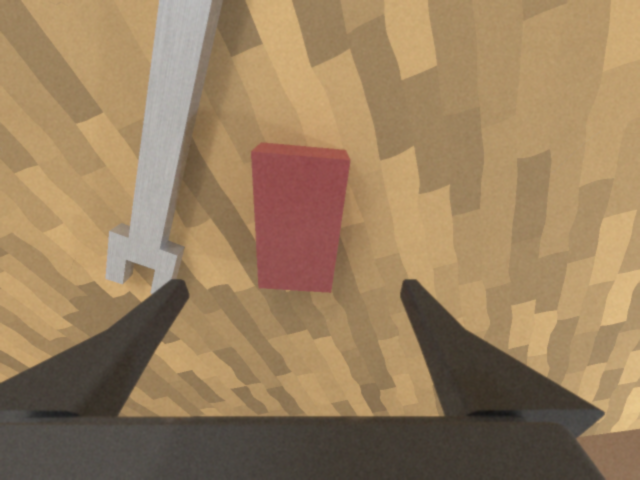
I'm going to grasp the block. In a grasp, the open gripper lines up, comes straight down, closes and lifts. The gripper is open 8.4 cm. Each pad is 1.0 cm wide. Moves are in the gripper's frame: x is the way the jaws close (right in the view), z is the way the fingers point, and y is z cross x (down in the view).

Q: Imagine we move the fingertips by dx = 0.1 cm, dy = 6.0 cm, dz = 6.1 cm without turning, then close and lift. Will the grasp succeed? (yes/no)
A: no

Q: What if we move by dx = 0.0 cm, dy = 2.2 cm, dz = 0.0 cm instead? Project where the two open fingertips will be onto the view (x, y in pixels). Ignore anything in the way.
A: (201, 326) and (392, 325)

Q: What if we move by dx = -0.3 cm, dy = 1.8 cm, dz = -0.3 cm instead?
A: (189, 325) and (390, 325)
